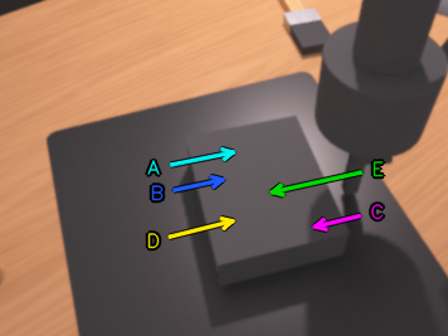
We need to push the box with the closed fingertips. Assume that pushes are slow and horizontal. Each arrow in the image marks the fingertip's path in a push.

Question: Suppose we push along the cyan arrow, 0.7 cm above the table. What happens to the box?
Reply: It slides, and turns clockwise by about 25° (seen from above).
